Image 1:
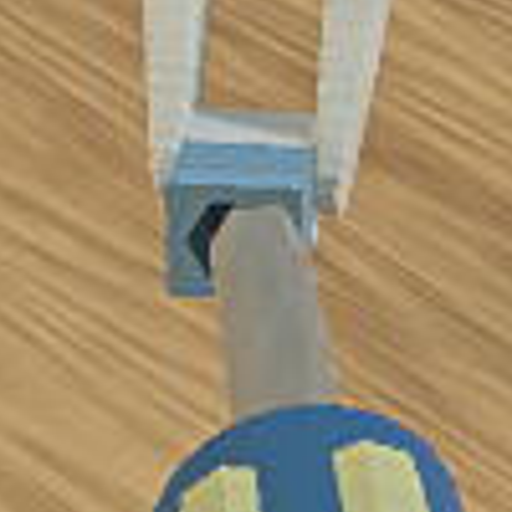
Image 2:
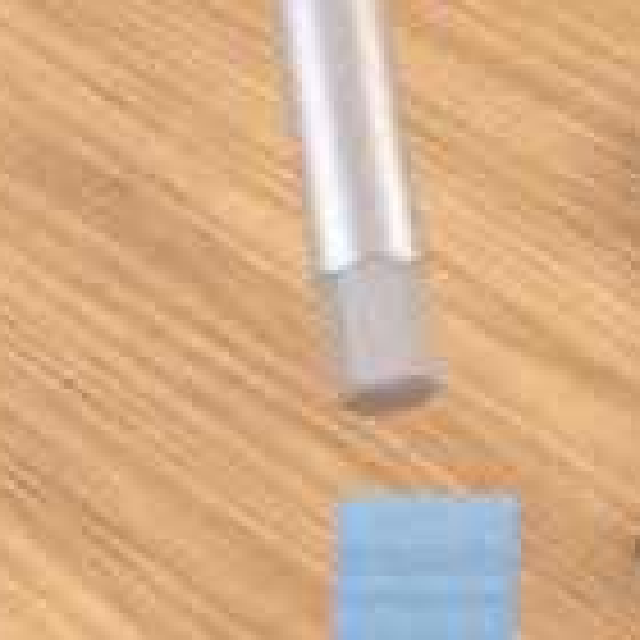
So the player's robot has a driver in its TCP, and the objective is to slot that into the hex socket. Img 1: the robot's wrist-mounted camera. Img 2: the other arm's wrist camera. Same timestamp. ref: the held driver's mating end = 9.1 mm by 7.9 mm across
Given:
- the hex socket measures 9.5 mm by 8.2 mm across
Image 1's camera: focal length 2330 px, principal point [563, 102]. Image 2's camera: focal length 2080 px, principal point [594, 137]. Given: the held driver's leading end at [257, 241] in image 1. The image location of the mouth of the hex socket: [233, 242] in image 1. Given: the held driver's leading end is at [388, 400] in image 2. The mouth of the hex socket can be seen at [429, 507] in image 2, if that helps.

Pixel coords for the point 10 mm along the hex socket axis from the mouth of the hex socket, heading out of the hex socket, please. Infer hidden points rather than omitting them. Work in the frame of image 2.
[432, 379]
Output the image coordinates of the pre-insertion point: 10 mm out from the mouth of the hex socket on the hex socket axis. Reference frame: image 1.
[220, 282]
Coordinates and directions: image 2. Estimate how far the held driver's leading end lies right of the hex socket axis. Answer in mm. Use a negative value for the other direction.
-3
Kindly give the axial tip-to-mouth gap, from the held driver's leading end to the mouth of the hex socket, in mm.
8
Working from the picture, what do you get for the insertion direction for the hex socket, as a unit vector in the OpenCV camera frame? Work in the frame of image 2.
[0.00, 0.94, -0.34]
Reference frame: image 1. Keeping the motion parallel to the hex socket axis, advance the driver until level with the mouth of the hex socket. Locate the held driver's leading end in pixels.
[266, 212]
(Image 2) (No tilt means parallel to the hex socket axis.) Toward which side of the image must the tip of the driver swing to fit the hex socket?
Left
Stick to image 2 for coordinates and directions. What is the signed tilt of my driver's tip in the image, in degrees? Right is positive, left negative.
10°
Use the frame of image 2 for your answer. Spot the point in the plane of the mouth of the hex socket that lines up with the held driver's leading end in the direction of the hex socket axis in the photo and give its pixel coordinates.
[385, 499]
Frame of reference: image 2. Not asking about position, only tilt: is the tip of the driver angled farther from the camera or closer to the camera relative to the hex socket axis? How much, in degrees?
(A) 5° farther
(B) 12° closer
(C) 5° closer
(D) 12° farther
C
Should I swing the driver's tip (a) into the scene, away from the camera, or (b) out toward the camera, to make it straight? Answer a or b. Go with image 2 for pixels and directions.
a
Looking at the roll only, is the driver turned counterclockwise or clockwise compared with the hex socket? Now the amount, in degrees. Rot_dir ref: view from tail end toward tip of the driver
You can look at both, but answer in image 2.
2° counterclockwise
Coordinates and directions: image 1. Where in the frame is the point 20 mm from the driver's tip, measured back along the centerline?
[274, 343]
